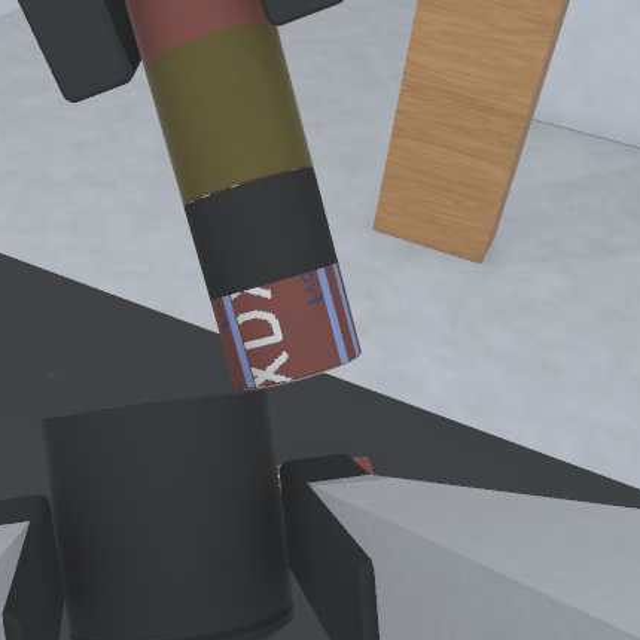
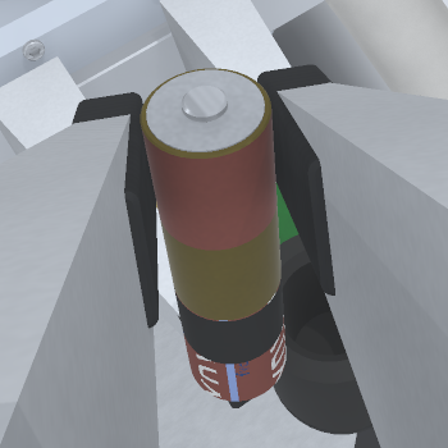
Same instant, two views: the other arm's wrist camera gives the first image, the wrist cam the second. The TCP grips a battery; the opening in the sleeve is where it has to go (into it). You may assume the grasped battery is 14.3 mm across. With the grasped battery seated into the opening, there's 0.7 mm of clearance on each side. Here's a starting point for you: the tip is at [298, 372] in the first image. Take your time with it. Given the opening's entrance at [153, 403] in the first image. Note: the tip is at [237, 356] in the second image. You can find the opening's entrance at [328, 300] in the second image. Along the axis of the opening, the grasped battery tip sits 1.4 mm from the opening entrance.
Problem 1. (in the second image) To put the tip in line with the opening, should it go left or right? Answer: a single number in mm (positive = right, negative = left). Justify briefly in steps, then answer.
Tip at [237, 356], opening at [328, 300]
Gap along the axis ≈ 1.4 mm
Pushed straight in, it lands at [239, 359]
Its miss has a component of 102.0 px left
Scale that way ≈ 6.61 px/mm
Offset = 102.0 / 6.61 = 15.4 mm
Answer: 15.4

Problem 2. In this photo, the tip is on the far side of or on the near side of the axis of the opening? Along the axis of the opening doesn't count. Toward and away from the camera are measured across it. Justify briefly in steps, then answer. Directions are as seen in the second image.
The second image: tip at [237, 356], opening at [328, 300]
The first image: tip at [298, 372], opening at [153, 403]
Let g be the gap along the axis, d the offset away from the second image's camera, and s the offset to the right in the second image
s ≈ -15.4 mm
In the second image it looks -5.7 mm out along the axis: 0.41 g + 0.9 d + 0.13 s = -5.7
In the first image it looks 1.4 mm out along the axis: 1.0 g - 0.01 d = 1.4
Solving: g = 1.4 mm, d = -4.7 mm
Answer: near side

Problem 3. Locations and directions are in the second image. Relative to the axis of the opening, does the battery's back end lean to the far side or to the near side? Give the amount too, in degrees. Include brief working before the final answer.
If it were straight, the battery would be seen about 23° from end-on
It's seen about 31° from end-on
Its back end leans 31 - 23 = 8° to the far side, so its tip points to the near side
Answer: 8 deg to the far side
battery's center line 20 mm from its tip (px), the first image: [249, 191]
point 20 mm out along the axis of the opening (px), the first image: [129, 218]
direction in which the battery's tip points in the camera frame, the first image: [0.28, 0.95, 0.17]
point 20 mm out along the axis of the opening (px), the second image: [317, 237]
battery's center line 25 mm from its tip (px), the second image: [224, 251]
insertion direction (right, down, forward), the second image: [0.17, 0.65, 0.74]
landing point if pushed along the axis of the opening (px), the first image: [299, 384]

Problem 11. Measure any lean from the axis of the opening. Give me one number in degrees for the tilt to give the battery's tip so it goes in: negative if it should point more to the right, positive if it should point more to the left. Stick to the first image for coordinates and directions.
+9°

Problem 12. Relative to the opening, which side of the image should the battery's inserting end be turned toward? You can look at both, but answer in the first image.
Left

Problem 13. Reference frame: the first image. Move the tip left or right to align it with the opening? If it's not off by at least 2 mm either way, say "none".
left
